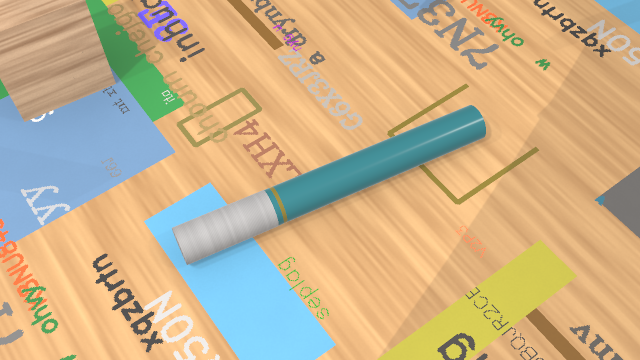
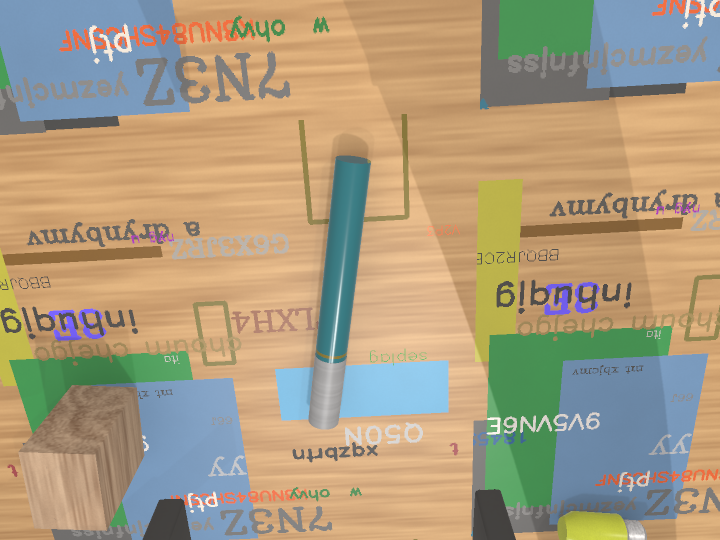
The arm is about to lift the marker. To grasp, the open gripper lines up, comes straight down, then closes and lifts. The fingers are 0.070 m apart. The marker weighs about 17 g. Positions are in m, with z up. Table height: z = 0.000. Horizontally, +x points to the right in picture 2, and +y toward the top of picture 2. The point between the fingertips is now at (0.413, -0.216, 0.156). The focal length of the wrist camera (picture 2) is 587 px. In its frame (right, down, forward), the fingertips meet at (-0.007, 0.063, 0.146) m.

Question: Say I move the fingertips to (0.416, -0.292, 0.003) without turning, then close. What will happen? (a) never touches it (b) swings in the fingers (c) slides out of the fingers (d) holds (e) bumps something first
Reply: d

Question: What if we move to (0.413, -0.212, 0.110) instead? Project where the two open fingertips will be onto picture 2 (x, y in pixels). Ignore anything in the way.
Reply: (227, 403) and (446, 396)

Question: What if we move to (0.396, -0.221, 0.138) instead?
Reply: (148, 489) and (397, 482)
